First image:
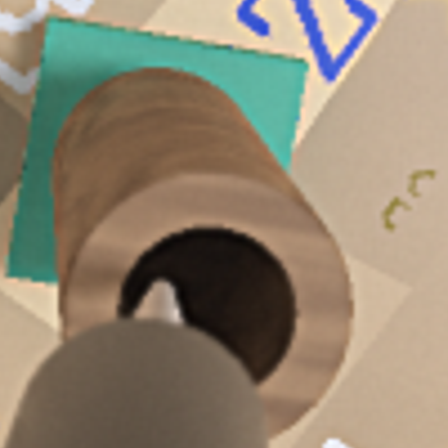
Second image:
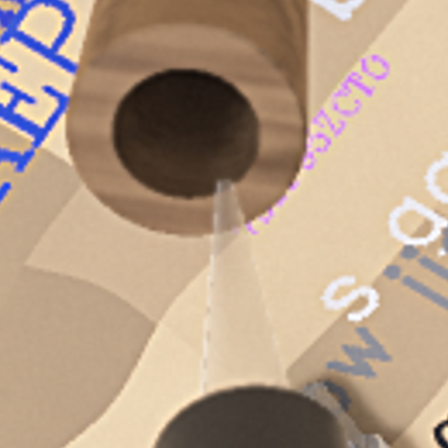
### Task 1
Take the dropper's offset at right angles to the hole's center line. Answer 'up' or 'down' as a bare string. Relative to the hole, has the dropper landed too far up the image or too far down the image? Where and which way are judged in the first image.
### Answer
up

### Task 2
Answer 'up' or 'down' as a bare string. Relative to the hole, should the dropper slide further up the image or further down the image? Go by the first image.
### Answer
down

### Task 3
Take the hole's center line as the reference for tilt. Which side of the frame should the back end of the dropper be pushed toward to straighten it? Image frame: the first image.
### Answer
Right

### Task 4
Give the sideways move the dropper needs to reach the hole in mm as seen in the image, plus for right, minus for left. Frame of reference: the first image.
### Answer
+3.9 mm

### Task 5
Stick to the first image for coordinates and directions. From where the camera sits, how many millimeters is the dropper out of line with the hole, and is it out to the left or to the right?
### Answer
3.9 mm, to the left

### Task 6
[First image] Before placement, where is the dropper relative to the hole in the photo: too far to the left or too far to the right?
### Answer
It's too far to the left.
